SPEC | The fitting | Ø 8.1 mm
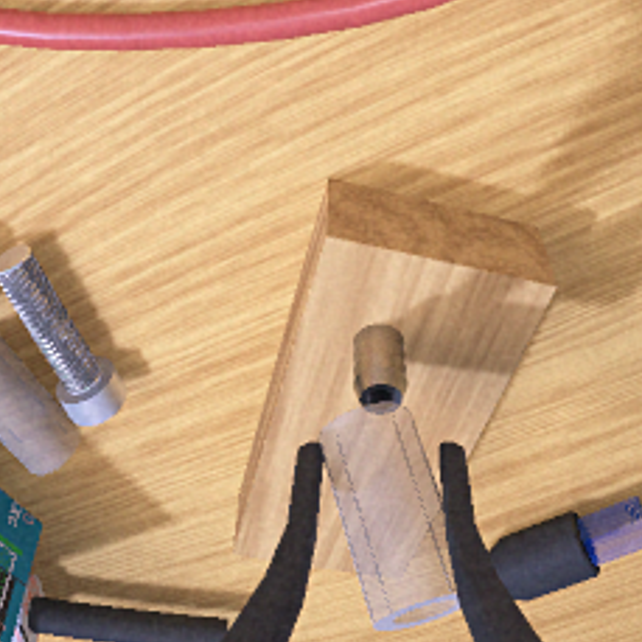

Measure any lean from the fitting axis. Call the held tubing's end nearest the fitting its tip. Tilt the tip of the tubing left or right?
Right

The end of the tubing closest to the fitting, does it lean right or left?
It leans left.

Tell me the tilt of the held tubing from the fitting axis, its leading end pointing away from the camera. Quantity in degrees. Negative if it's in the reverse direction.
-18

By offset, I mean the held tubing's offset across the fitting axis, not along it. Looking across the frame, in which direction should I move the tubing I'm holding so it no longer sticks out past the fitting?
To the right.

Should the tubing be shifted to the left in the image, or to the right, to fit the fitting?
It should be shifted to the right.

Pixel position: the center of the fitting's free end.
(381, 399)

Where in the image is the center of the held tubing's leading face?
(364, 426)

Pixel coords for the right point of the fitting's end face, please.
(402, 398)

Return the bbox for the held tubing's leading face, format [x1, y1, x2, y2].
[318, 401, 411, 449]

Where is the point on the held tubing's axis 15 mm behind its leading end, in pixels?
(395, 522)

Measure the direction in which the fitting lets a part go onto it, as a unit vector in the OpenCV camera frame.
[-0.03, -0.59, 0.81]

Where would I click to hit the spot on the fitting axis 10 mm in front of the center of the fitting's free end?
(383, 450)

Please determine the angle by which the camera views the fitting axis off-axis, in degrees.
45

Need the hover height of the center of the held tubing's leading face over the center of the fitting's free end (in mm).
5.3

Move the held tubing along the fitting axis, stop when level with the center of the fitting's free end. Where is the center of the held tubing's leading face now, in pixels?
(364, 400)
